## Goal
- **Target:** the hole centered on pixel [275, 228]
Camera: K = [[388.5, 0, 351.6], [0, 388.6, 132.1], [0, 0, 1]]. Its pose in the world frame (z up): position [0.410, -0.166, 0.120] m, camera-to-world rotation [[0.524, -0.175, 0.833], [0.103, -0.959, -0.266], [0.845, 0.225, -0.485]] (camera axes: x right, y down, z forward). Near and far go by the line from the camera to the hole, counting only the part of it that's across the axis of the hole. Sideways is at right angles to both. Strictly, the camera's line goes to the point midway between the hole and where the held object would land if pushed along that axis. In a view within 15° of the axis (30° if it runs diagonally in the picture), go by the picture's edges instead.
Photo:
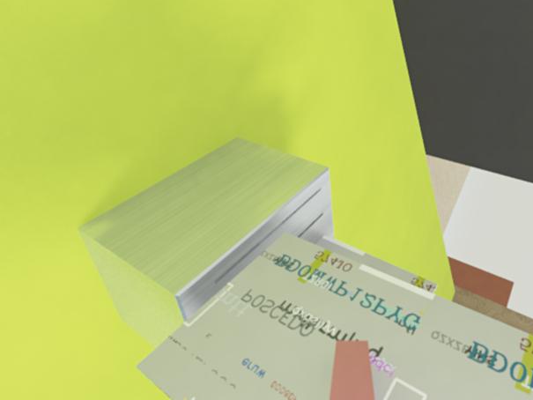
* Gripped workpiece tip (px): [223, 288]
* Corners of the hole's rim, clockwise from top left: [217, 278], [319, 188], [319, 191], [218, 281]
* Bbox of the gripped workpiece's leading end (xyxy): [140, 234, 282, 363]
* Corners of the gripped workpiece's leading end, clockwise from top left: [140, 360], [282, 234], [282, 236], [141, 363]
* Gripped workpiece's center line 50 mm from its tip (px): [369, 373]
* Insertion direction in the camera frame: [-0.85, -0.22, 0.48]
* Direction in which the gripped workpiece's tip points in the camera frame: [-0.83, -0.18, 0.52]
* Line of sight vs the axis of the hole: 55°
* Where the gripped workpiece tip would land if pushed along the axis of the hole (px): [211, 281]
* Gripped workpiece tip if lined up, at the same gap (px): [286, 233]
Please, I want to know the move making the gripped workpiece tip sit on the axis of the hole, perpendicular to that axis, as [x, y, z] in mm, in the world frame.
[27.6, 5.8, 0.0]
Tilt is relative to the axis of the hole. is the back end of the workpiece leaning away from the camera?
no
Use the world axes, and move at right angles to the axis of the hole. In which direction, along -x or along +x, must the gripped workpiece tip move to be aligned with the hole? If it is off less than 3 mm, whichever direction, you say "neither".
+x
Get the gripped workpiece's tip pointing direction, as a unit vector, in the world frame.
[0.03, -0.06, -1.00]
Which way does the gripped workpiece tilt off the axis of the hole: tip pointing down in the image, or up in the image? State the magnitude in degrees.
Down, 1°
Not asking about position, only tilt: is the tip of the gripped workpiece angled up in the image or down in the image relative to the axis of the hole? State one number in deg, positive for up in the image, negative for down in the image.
-1
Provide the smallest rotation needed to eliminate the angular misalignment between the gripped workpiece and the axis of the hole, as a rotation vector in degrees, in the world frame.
[3, 2, 0]
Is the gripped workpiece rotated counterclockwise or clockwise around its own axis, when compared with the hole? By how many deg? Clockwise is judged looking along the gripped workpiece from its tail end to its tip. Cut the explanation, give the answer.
0°
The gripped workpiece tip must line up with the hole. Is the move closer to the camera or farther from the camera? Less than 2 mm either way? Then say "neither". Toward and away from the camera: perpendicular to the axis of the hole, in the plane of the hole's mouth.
Farther
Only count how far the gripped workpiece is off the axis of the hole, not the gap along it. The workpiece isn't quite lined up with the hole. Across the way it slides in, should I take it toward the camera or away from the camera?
away
